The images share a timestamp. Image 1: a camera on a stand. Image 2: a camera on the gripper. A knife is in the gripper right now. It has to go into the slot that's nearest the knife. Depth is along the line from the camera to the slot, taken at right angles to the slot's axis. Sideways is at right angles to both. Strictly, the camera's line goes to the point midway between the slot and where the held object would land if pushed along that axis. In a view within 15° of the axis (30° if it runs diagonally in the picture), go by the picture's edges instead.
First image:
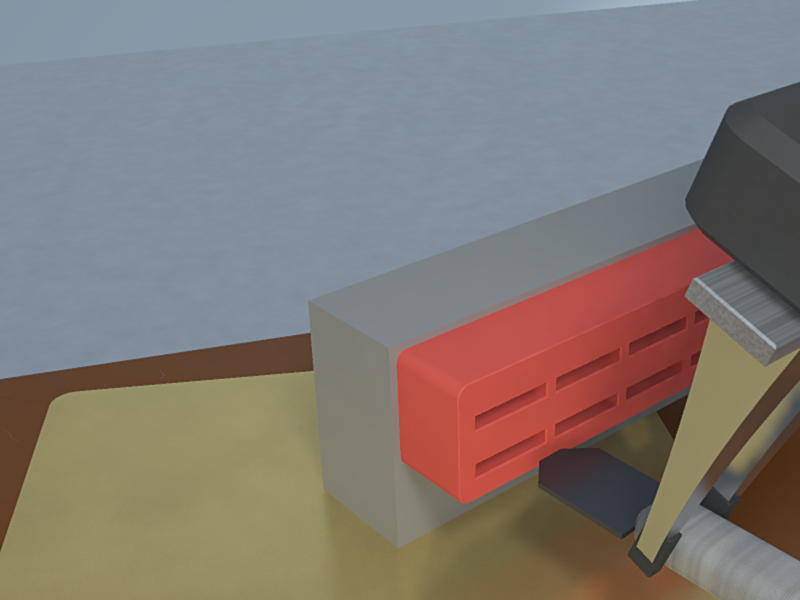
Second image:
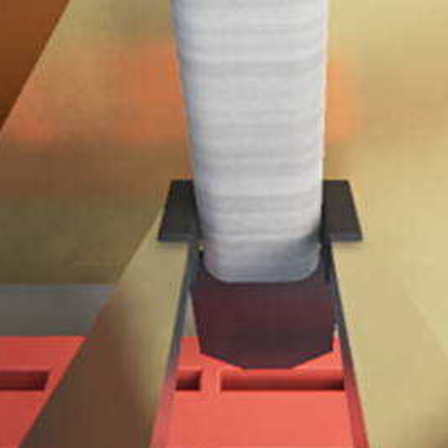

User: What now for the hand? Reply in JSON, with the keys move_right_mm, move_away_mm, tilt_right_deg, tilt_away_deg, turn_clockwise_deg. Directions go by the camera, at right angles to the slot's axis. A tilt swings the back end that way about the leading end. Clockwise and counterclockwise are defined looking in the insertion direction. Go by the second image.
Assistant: {"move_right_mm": 4.3, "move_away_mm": 3.8, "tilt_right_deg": 2, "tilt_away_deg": -1, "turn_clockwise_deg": 0}
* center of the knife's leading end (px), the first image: [550, 455]
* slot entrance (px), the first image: [512, 453]
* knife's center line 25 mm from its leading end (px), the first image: [610, 491]
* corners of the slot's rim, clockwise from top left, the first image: [476, 465], [546, 430], [545, 442], [477, 478]
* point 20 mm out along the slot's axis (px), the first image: [556, 480]
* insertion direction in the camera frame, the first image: [-0.62, -0.33, 0.72]
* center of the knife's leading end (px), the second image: [267, 368]
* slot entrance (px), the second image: [286, 378]
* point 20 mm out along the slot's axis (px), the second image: [288, 335]
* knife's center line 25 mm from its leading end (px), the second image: [264, 303]
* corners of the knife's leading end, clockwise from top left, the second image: [244, 366], [291, 365], [291, 369], [244, 370]
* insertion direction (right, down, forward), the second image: [0.00, 0.76, 0.65]
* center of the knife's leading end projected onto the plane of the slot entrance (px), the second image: [267, 394]
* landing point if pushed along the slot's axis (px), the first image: [522, 439]
